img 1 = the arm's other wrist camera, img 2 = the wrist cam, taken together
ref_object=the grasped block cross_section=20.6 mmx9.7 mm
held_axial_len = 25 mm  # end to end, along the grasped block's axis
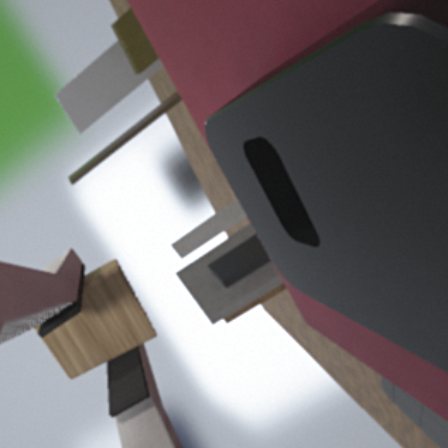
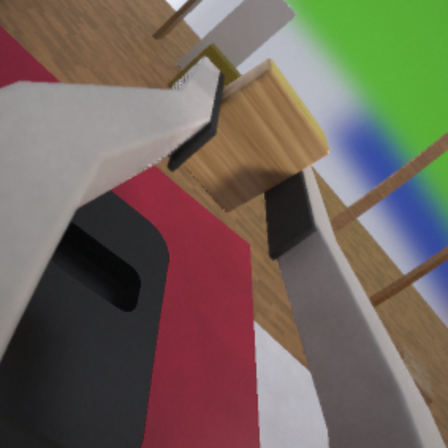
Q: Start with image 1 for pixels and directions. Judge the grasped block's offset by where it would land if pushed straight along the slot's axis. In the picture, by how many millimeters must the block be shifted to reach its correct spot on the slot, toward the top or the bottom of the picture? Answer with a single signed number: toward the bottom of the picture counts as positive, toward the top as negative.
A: -1 mm
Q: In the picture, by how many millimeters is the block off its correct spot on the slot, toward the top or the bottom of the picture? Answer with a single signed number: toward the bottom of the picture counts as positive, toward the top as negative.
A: +1 mm
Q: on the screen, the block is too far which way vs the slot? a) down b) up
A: a
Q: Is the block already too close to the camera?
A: No
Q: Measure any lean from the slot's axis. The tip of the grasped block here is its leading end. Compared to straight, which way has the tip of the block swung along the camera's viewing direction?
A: Away from the camera
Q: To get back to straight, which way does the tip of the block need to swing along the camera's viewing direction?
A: Toward the camera
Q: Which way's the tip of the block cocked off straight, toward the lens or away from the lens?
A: Away
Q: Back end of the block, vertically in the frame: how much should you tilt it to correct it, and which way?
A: 6°, down
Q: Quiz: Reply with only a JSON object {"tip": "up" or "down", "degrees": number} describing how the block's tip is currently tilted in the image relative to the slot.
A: {"tip": "down", "degrees": 6}
